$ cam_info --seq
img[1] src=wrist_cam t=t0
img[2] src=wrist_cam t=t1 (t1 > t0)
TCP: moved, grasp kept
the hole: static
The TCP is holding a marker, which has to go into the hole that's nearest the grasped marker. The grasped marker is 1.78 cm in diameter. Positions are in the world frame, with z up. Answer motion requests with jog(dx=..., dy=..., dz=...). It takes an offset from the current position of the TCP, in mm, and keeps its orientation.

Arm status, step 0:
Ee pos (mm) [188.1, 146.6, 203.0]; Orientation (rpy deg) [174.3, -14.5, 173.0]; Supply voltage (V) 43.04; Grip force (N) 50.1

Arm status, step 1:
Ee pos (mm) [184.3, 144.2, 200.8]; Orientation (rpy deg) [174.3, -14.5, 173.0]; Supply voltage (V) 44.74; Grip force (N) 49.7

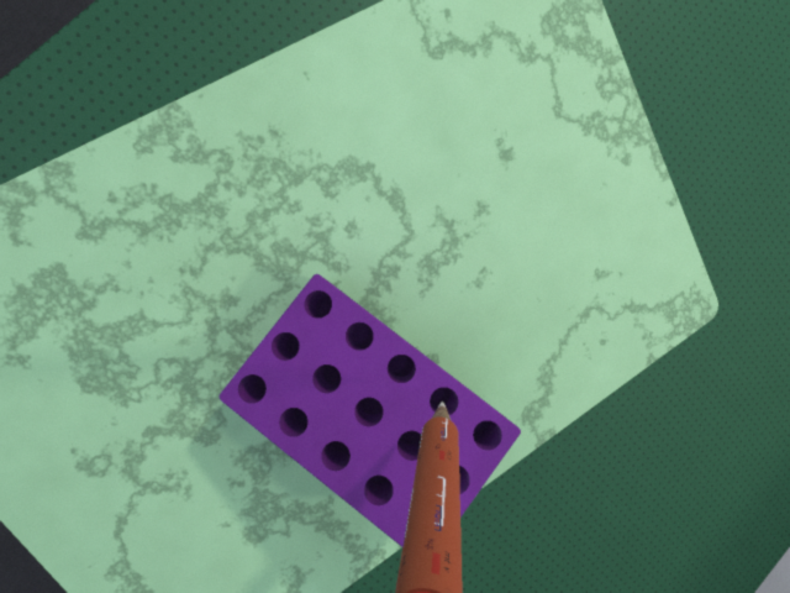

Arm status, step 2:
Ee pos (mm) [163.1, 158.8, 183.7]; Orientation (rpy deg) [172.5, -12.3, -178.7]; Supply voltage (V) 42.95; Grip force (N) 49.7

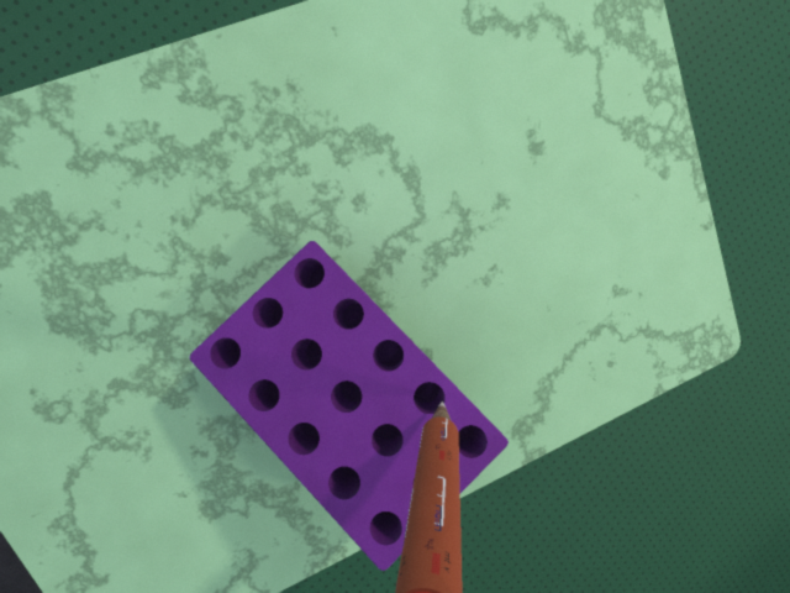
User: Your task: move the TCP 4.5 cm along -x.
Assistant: jog(dx=-45.0, dy=0.0, dz=0.0)

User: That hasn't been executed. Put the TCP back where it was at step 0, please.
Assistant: jog(dx=25.0, dy=-12.2, dz=19.3)
